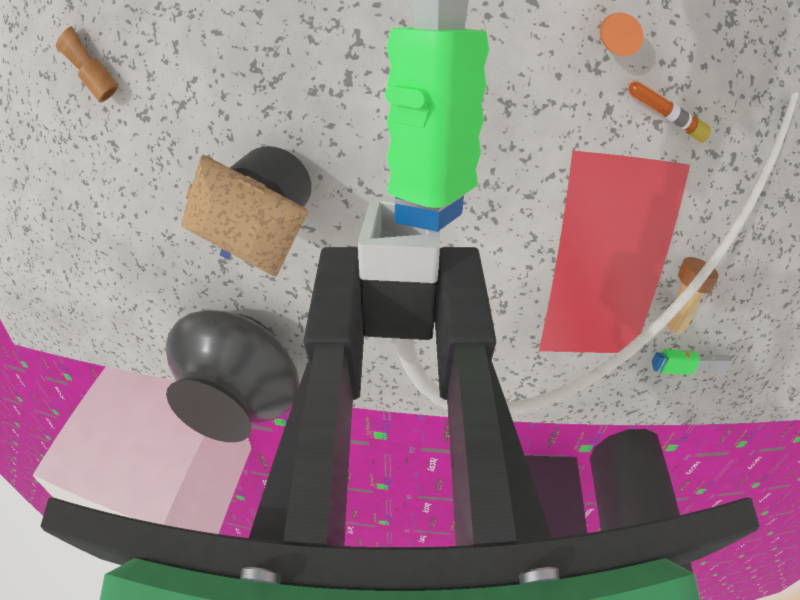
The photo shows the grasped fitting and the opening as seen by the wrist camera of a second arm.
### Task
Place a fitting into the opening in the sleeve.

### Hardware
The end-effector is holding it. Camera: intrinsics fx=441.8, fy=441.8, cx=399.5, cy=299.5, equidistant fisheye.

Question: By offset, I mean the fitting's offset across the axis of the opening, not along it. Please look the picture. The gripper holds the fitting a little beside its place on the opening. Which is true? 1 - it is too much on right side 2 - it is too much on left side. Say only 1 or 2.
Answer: 1
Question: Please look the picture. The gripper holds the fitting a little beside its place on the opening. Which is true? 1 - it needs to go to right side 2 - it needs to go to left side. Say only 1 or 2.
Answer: 2
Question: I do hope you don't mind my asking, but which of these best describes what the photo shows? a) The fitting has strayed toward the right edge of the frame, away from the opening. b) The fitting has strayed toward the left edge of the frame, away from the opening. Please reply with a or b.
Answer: a
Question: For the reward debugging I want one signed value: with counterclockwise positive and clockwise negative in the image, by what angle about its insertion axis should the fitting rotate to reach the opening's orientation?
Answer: 33°
